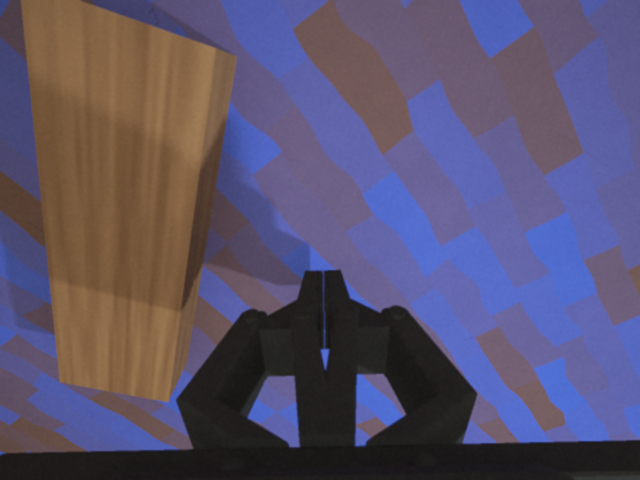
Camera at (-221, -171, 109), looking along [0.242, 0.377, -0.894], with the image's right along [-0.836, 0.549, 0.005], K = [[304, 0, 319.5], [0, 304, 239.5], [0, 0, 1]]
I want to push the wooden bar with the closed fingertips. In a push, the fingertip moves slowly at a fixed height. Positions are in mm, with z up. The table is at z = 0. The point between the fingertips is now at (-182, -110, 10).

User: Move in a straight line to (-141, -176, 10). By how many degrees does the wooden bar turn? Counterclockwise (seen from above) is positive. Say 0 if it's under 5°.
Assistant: 21
